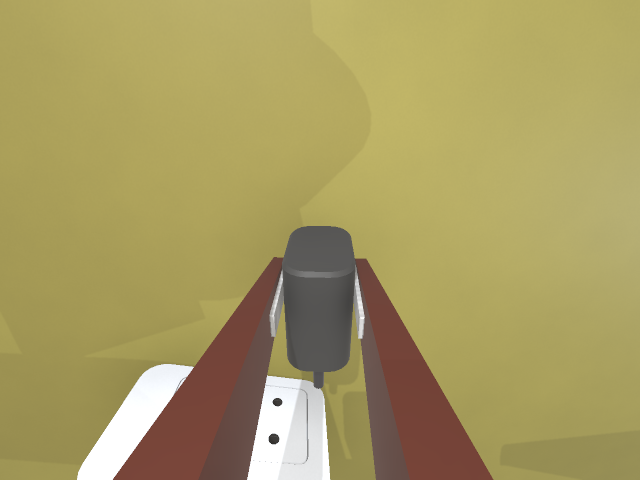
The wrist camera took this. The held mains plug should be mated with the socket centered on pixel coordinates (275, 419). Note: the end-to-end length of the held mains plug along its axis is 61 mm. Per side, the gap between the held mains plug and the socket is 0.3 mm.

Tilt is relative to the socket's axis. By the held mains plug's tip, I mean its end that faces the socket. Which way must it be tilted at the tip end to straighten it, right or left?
left

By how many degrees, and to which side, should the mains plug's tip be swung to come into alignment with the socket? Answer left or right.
10.7 degrees, left

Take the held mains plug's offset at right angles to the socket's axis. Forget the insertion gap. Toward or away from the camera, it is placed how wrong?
Too far away from the camera

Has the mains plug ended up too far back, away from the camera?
Yes

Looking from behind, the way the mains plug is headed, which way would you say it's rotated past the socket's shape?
Clockwise.

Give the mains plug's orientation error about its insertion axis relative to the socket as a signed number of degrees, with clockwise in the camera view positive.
3.8°

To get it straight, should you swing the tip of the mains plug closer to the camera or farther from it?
closer

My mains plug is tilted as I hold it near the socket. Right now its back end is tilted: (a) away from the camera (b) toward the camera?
b

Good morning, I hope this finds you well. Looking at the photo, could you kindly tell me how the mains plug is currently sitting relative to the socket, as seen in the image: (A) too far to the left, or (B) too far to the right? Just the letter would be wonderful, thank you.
B

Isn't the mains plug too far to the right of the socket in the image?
Yes
